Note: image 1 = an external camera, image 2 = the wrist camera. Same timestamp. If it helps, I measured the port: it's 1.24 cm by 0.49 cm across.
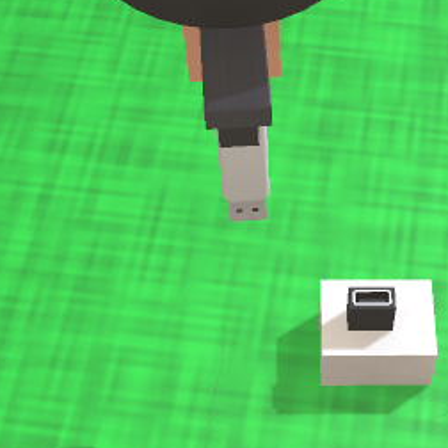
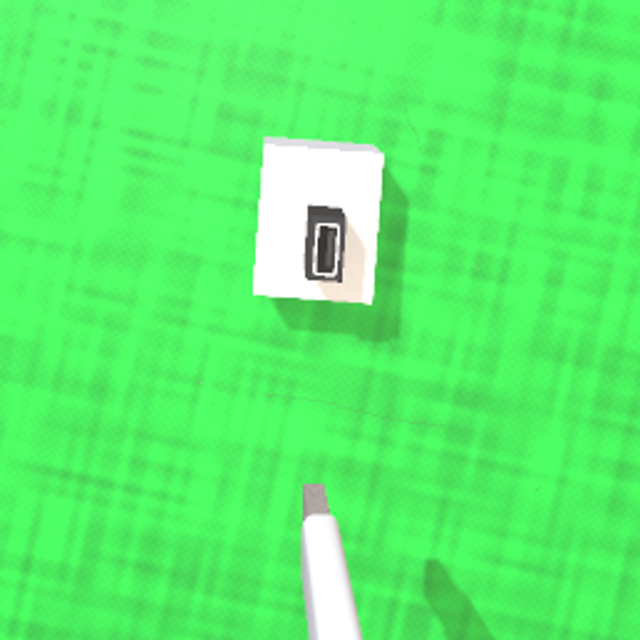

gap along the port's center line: 42.9 mm
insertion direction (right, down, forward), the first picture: [0.00, 0.46, 0.89]
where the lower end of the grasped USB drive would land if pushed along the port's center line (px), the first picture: (252, 292)

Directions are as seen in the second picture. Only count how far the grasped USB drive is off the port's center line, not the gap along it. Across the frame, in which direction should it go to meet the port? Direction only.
right

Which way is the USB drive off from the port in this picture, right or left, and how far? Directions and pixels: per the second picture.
Left, 12.8 mm

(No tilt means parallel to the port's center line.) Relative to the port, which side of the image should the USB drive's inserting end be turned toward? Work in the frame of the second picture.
Right

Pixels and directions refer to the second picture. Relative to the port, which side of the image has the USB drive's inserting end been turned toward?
Left
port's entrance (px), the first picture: (372, 297)
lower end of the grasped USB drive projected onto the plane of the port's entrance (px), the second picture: (304, 412)
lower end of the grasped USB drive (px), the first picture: (248, 215)
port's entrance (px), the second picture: (326, 249)
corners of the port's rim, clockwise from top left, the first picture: (355, 292), (388, 291), (389, 302), (355, 303)

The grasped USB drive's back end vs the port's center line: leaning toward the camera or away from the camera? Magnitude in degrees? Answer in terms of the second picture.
1° away

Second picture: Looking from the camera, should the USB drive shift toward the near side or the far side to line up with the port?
Near side
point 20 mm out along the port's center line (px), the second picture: (332, 271)

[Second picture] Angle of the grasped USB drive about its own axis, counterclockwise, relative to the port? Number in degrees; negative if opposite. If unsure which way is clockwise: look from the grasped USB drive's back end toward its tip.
4
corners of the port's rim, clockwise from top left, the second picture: (319, 225), (337, 226), (333, 273), (315, 272)
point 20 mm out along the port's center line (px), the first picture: (376, 264)
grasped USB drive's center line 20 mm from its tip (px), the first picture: (244, 175)
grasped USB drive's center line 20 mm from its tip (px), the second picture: (324, 580)
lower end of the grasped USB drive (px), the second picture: (313, 511)

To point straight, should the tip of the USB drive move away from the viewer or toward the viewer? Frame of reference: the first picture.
toward

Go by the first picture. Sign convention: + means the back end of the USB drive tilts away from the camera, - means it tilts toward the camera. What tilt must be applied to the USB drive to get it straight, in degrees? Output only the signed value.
+3

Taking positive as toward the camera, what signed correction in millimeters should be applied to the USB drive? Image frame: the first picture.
+1.0 mm

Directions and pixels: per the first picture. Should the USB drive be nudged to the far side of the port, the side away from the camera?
No

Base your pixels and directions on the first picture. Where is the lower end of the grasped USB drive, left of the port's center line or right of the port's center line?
left

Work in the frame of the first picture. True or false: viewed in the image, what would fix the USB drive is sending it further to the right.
True
